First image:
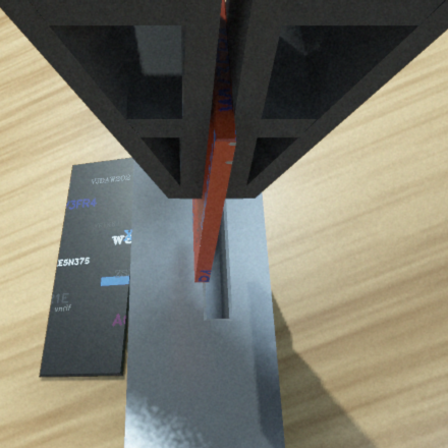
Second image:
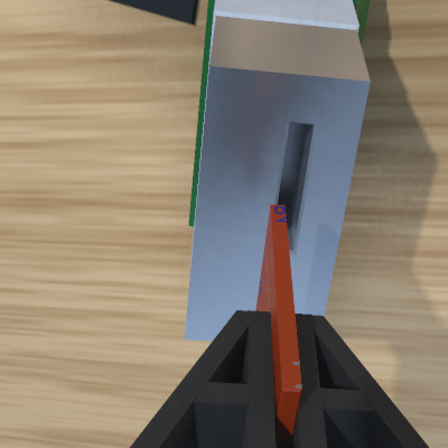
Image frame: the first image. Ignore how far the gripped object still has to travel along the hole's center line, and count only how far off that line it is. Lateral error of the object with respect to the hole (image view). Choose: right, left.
Left

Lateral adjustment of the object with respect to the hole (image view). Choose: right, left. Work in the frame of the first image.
Right

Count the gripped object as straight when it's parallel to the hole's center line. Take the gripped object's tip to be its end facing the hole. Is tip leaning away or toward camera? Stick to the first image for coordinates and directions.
toward

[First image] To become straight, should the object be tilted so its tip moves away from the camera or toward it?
It should be tilted so its tip moves away from the camera.

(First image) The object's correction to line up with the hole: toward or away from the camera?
Away

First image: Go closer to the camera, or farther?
Farther.
